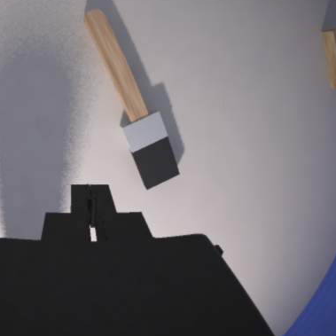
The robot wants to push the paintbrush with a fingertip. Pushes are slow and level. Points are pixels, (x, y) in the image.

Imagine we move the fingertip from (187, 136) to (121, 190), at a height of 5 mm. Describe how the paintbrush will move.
It slides, and turns clockwise by about 35° (seen from above).
